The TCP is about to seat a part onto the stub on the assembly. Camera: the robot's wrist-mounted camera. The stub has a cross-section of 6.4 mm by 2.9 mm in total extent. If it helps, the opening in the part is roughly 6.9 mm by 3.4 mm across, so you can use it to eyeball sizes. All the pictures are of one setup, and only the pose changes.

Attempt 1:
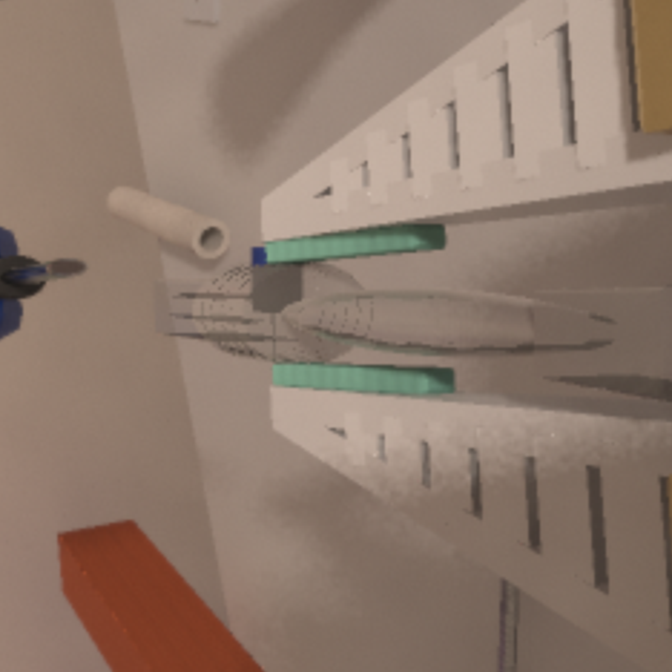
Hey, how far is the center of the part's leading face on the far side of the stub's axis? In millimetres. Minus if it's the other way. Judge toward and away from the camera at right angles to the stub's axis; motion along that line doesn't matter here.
9.3
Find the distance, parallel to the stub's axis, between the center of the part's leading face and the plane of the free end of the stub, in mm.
17.7 mm

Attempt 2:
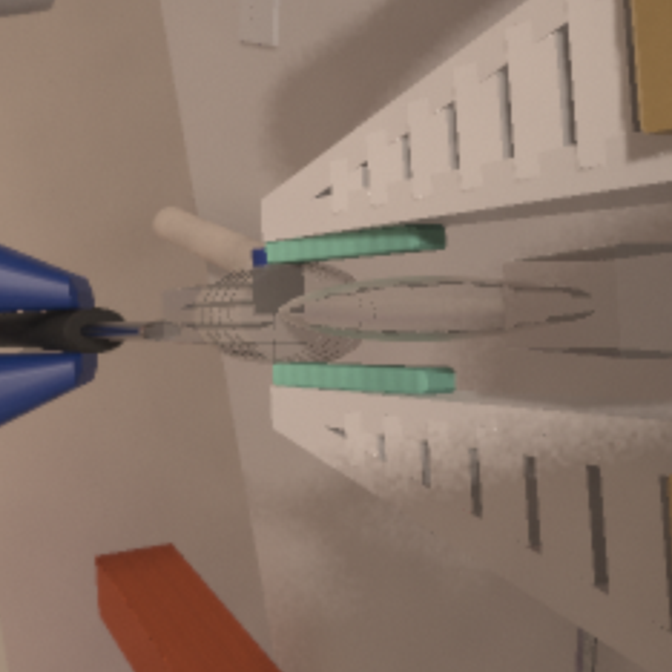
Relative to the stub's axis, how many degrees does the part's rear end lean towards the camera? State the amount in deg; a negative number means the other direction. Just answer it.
2
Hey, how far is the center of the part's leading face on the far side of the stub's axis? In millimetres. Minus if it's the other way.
0.4
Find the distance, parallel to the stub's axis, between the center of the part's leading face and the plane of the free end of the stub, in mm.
11.5 mm

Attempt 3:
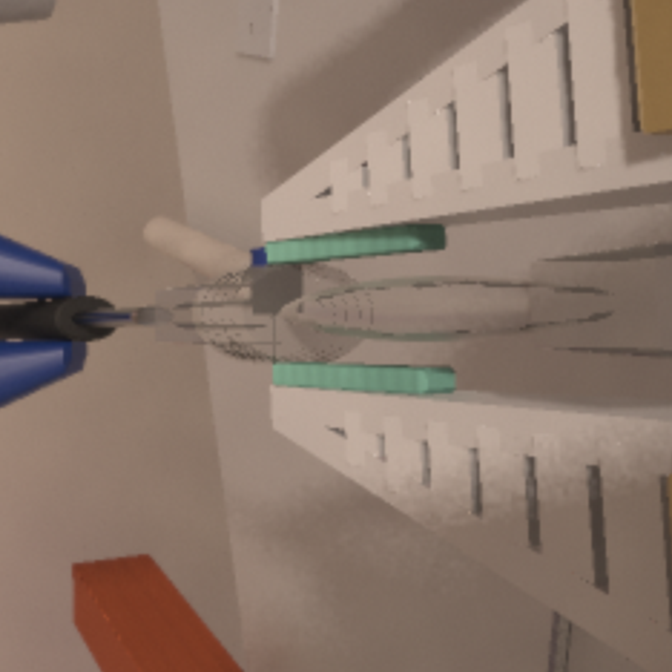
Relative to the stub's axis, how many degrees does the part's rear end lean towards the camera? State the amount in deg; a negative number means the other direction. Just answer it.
0
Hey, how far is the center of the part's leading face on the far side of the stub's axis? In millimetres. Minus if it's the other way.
0.1
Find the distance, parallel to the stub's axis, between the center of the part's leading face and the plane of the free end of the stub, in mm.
11.4 mm

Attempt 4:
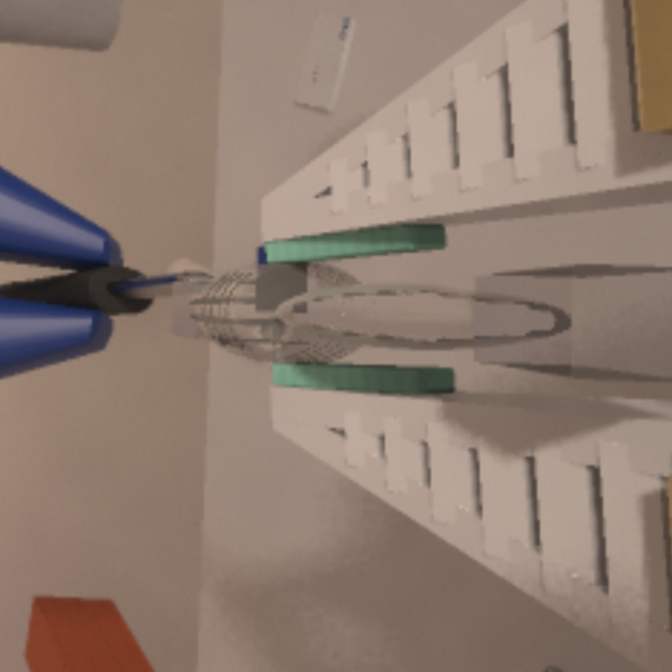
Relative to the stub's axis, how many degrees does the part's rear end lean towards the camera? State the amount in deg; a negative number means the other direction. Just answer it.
7
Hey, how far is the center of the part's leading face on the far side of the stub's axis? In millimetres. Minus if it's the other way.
-0.7
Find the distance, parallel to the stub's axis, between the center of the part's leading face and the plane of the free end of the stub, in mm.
3.6 mm

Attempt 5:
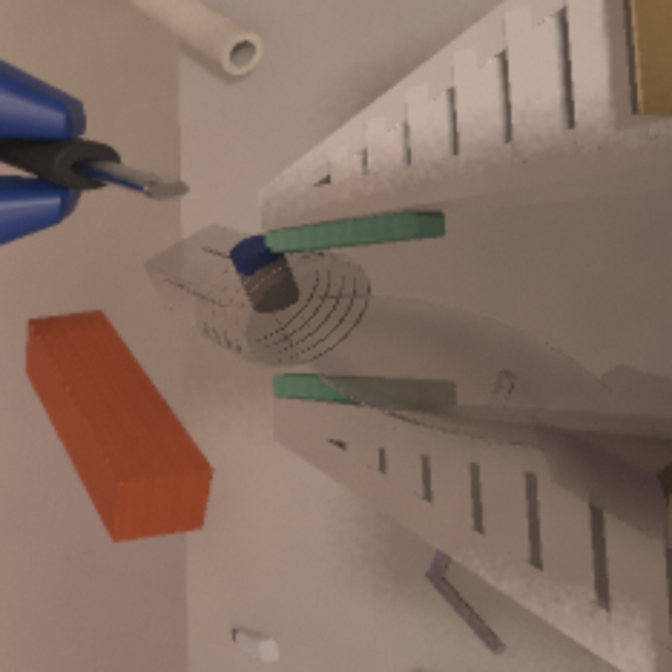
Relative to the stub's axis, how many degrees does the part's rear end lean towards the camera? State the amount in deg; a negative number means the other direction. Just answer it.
0
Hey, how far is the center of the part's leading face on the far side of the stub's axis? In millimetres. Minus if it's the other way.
4.8
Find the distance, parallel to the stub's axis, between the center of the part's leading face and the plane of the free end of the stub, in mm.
3.4 mm

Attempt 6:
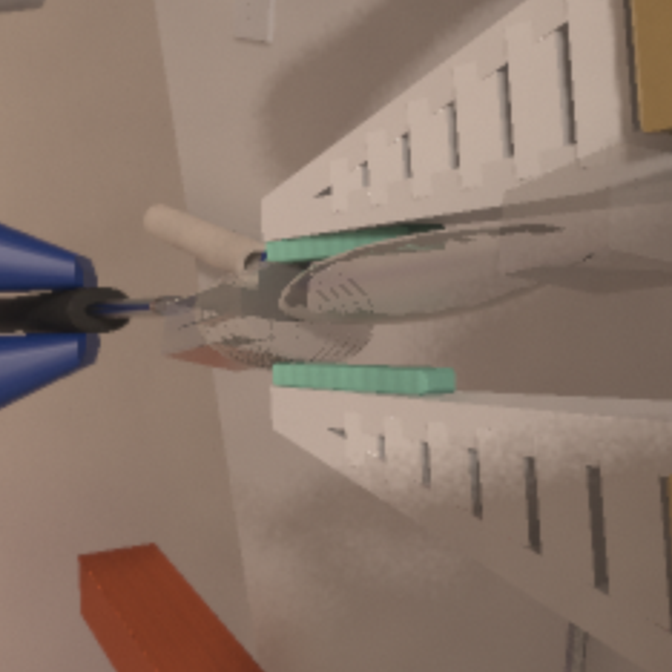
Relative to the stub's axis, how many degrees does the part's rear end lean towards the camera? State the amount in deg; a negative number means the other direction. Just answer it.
3
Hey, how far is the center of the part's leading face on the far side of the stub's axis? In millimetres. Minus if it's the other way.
-0.1
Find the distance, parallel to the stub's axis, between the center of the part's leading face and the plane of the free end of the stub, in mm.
7.9 mm

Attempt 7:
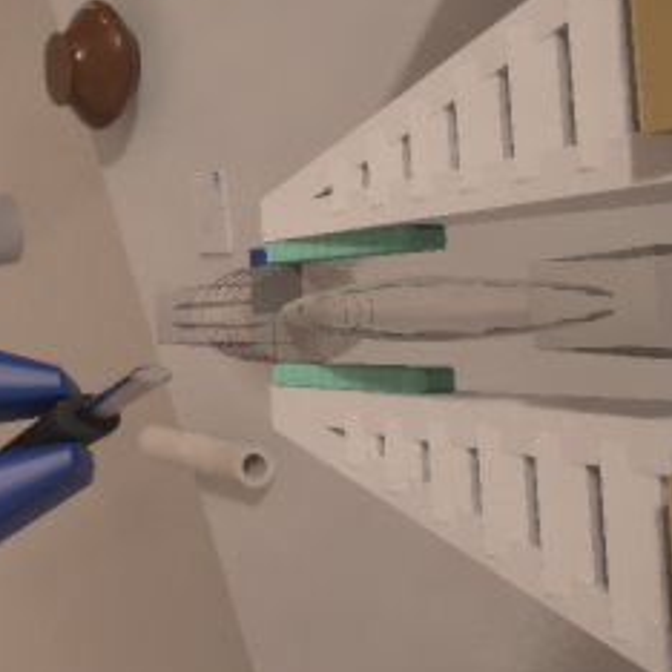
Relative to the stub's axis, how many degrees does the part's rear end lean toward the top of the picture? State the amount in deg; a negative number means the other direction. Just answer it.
-18
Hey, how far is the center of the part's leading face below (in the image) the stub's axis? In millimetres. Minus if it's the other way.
-3.4
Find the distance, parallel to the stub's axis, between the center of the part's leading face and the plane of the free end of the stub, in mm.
15.6 mm

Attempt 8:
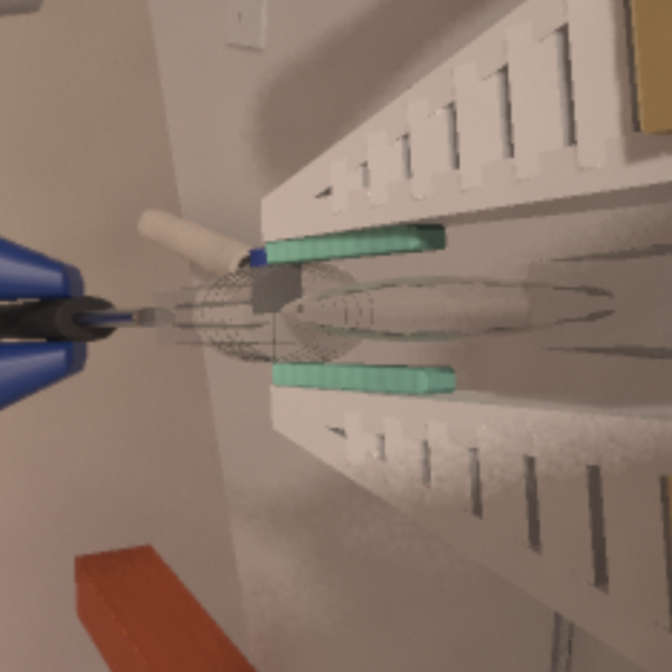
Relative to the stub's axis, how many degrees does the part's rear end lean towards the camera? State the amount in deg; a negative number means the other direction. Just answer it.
0
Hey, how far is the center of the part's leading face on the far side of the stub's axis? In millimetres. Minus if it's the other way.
0.0
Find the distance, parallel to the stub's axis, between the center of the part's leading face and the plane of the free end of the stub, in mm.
10.9 mm
